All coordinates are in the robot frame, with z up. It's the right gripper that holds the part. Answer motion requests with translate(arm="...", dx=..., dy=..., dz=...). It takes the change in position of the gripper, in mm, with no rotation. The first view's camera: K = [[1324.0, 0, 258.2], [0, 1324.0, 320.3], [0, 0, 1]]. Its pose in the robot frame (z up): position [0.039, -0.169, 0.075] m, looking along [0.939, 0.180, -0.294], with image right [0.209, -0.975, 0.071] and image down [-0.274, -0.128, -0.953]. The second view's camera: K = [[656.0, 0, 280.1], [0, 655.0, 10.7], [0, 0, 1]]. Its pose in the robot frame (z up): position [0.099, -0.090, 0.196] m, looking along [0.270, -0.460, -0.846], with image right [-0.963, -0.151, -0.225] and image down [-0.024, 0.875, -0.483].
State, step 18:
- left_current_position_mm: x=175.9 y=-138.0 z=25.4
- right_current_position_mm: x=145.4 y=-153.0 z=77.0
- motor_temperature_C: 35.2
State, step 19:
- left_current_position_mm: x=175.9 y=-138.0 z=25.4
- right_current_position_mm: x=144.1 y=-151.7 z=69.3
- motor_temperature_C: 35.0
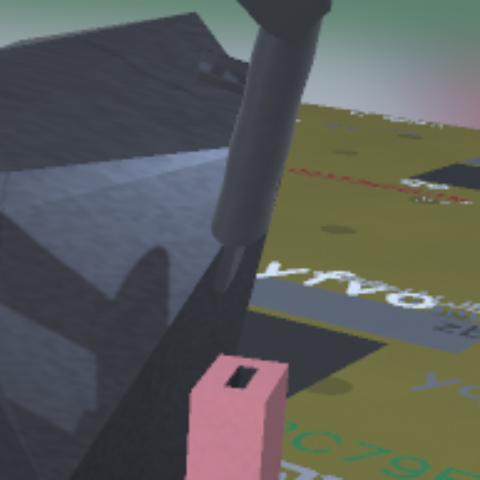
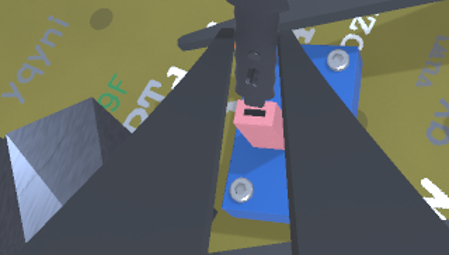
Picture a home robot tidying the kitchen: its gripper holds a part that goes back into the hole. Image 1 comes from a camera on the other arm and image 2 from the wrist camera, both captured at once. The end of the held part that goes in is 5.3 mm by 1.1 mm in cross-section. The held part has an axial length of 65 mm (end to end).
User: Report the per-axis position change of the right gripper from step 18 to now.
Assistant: x=-1.3 y=1.3 z=-7.7
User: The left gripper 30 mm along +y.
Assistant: translate(arm="left", dx=0.0, dy=30.0, dz=0.0)
